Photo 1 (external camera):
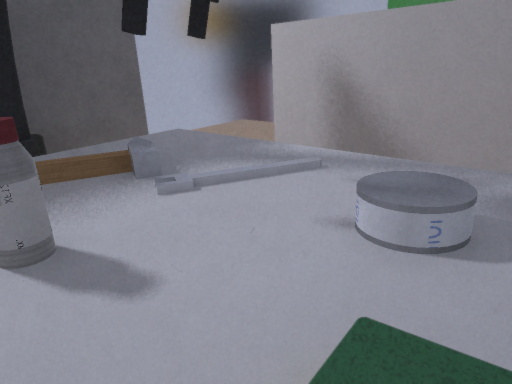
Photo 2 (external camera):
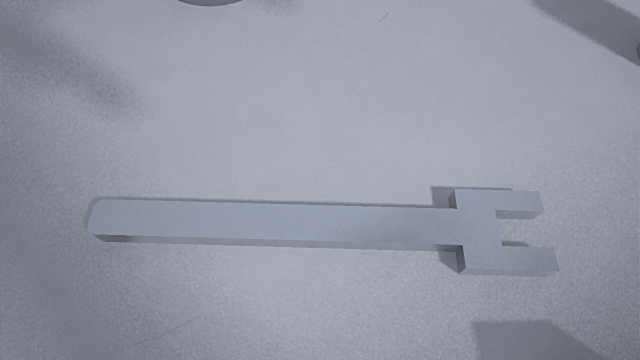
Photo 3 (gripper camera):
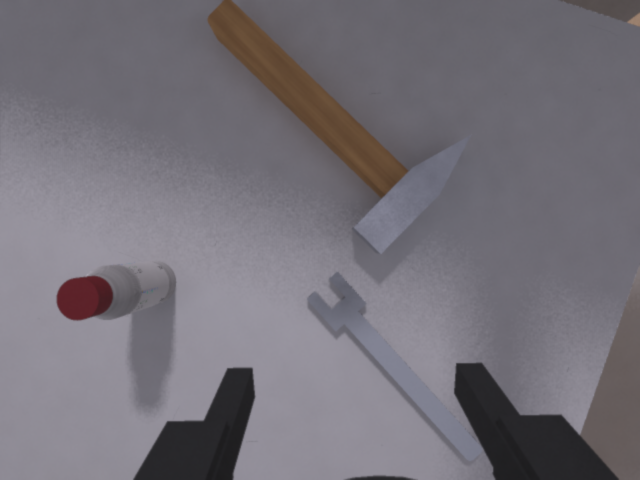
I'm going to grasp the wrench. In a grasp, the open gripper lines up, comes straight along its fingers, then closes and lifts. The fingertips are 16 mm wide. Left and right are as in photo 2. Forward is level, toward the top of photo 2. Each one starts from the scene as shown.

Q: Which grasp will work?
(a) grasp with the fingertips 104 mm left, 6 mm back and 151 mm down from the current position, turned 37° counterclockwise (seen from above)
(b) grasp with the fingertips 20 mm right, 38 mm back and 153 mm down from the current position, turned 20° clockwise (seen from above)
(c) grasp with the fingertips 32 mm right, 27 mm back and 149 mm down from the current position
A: (a)

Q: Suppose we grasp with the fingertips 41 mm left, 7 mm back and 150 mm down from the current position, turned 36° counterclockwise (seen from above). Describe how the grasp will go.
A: It's held firmly, and lifts cleanly.
